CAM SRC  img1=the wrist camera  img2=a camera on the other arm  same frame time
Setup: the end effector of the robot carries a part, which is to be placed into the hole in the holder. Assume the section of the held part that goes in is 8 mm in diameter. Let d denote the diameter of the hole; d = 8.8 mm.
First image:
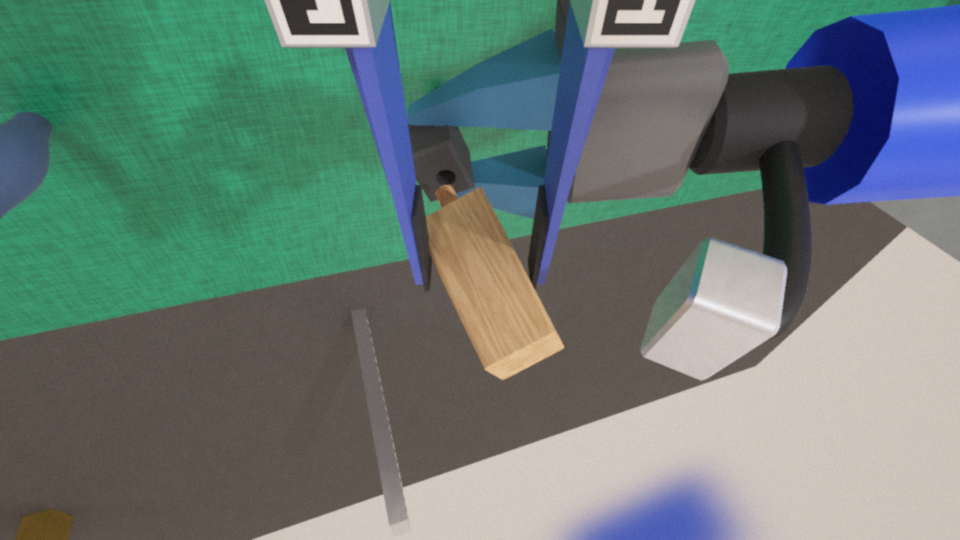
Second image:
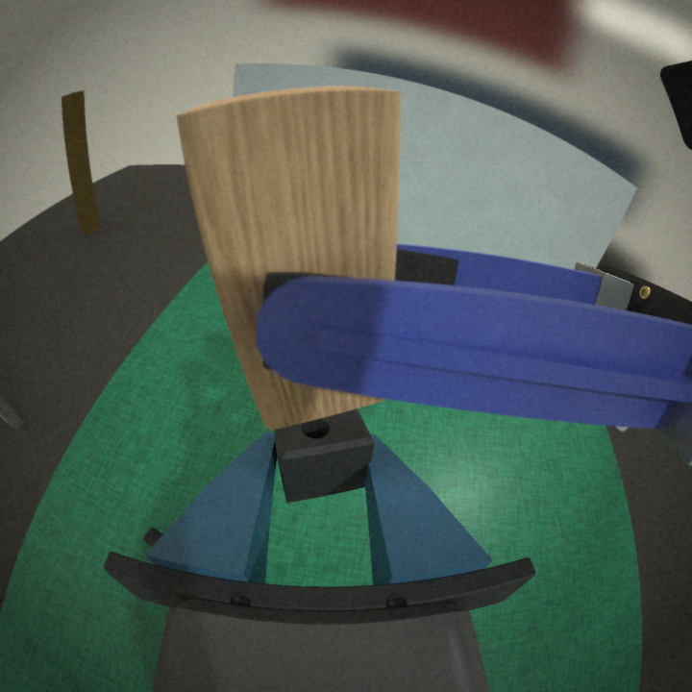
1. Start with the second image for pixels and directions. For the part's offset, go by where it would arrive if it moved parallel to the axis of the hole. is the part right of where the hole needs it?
yes
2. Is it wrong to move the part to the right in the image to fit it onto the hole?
Yes
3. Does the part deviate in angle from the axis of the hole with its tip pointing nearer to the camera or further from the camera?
Further
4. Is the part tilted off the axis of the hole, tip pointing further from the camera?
Yes
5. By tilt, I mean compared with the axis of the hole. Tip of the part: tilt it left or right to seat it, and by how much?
Left by 6°
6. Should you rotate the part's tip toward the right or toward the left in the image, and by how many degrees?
Toward the left, 6°
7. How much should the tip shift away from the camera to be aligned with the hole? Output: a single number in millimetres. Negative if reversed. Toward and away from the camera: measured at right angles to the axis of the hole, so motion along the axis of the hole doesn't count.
-1.1
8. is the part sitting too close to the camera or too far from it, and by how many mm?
too far from the camera, 1.1 mm
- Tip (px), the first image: [444, 191]
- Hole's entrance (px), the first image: [445, 177]
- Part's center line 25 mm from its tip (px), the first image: [466, 236]
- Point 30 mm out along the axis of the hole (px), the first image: [450, 230]
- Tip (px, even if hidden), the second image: [318, 404]
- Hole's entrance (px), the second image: [315, 428]
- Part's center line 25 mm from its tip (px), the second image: [309, 348]
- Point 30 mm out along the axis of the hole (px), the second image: [318, 344]
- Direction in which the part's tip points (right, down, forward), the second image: [0.01, 0.66, 0.75]
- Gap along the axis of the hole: 8.8 mm
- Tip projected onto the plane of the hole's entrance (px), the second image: [317, 425]
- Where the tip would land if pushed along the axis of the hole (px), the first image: [443, 176]
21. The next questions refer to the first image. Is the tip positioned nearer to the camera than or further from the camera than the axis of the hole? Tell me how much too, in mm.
0.6 mm nearer
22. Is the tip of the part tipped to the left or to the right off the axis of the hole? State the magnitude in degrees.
17° left
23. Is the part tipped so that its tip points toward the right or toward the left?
Its tip points toward the left.
